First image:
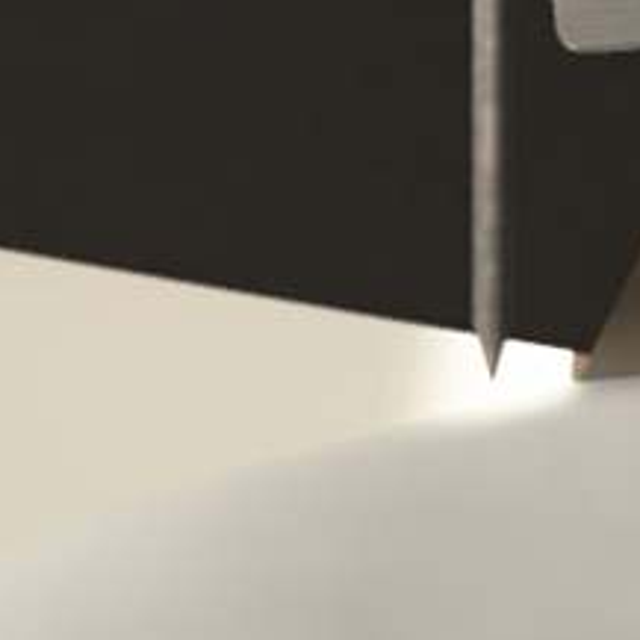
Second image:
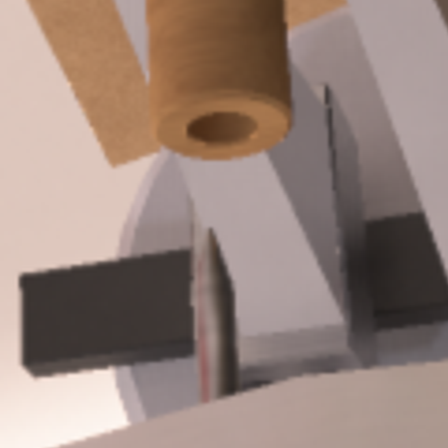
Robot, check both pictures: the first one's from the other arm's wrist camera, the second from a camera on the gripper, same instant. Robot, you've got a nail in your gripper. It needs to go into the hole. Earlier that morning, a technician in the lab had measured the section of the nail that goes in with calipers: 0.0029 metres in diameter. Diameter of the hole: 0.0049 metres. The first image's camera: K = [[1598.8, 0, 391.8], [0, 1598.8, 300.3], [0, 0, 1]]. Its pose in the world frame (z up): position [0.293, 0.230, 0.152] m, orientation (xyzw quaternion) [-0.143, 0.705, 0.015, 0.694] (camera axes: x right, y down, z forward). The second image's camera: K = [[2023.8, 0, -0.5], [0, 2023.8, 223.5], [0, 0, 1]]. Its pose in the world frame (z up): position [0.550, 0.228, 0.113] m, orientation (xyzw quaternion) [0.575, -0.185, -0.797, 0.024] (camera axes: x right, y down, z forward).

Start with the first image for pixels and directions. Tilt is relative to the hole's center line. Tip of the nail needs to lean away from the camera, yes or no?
No
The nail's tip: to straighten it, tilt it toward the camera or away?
Toward, by 3°.
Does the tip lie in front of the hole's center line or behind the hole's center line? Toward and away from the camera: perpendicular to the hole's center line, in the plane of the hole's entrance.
In front
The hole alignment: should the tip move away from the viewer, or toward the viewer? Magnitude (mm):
Away, 2.8 mm
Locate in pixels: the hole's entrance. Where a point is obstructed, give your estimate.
(514,458)
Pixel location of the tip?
(492,382)
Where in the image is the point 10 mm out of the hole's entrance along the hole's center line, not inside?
(514,332)
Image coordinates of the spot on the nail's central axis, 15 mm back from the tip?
(492,189)
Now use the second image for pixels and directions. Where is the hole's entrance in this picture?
(222,130)
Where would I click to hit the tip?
(209,228)
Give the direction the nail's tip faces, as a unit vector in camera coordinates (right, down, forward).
[-0.02, -0.92, 0.38]
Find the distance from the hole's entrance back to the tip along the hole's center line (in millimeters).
6.1 mm
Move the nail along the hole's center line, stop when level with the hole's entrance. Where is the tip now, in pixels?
(205,151)
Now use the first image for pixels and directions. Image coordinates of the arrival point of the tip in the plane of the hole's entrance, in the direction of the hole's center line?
(492,460)
